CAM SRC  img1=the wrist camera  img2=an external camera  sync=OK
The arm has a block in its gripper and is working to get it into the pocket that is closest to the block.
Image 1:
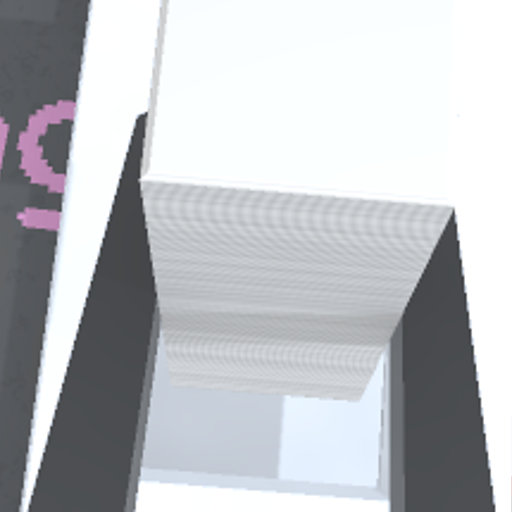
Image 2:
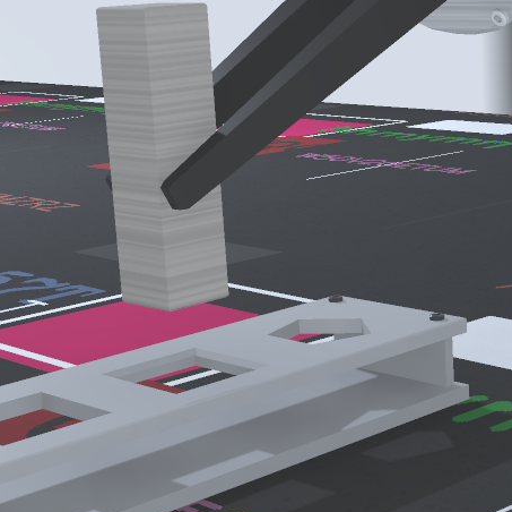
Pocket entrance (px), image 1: (266, 348)
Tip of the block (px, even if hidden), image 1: (272, 300)
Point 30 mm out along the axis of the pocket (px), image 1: (275, 285)
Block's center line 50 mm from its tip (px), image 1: (295, 139)
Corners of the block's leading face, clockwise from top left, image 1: (194, 208), (364, 223), (354, 396), (177, 382)
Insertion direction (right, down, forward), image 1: [-0.05, 0.41, 0.91]
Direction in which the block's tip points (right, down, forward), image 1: [-0.05, 0.42, 0.91]
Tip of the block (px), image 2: (175, 299)
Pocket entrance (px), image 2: (186, 369)
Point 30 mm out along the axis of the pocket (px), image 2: (176, 245)
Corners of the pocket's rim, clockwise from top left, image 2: (109, 373), (194, 349), (262, 365), (177, 391)
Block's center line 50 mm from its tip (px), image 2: (158, 85)
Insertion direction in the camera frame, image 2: [0.03, 0.98, 0.21]
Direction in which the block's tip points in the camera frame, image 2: [0.04, 0.98, 0.22]
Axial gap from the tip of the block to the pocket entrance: 17 mm
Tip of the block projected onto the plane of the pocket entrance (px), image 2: (181, 370)
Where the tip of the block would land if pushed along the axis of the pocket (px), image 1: (267, 335)
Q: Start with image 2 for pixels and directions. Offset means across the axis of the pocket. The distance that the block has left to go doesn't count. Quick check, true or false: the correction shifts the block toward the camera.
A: False
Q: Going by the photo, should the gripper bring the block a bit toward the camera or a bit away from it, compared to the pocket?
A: A bit away from the camera, 1 mm.
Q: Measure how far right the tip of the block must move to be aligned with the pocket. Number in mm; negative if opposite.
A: +1
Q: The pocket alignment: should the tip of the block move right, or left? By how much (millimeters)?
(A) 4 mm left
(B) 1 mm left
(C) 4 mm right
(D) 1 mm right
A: D
